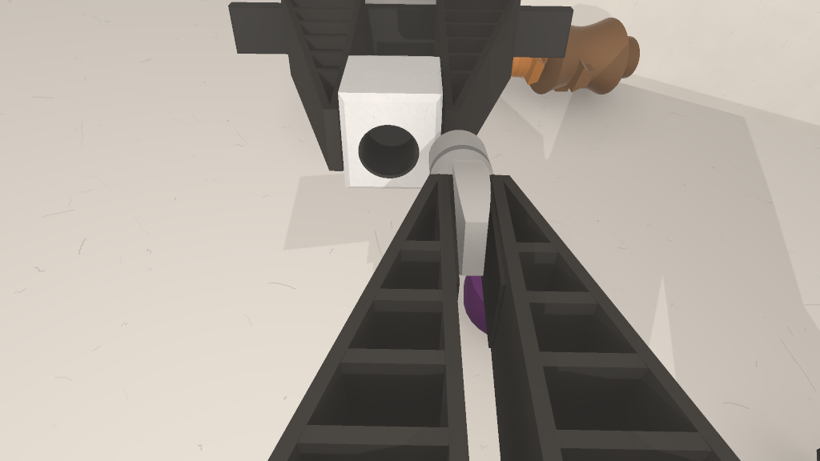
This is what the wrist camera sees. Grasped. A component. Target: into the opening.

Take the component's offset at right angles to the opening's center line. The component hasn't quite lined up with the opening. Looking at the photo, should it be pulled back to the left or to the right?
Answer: It should be pulled back to the left.

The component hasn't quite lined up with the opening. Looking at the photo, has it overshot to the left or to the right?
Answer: It has overshot to the right.

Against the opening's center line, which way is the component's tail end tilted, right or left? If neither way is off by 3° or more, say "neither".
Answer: neither

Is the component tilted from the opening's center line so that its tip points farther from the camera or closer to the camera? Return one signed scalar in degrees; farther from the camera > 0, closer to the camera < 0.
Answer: +8

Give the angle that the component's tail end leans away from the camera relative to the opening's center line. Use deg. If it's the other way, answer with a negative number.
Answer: -8

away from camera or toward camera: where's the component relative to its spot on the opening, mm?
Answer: toward camera, 1.7 mm

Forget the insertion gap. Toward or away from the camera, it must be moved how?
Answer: Away from the camera

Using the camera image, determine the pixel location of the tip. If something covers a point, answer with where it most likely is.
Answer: (457, 156)

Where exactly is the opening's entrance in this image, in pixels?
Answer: (388, 152)

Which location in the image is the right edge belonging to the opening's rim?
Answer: (417, 152)

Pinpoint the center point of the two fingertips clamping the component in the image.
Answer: (465, 209)

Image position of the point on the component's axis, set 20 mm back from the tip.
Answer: (464, 192)

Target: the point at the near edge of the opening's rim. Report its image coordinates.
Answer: (387, 126)

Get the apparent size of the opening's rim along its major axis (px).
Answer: 57

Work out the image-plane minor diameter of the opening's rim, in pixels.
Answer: 49

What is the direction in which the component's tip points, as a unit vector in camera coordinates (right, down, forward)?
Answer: [0.01, -0.50, 0.87]

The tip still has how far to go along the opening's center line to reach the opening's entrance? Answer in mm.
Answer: 5.4 mm

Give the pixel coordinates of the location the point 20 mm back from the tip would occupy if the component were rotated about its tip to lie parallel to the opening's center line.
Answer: (462, 204)

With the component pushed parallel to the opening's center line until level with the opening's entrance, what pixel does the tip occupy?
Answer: (456, 145)

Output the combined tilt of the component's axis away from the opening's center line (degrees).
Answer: 8

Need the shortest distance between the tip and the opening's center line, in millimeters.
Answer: 16.9
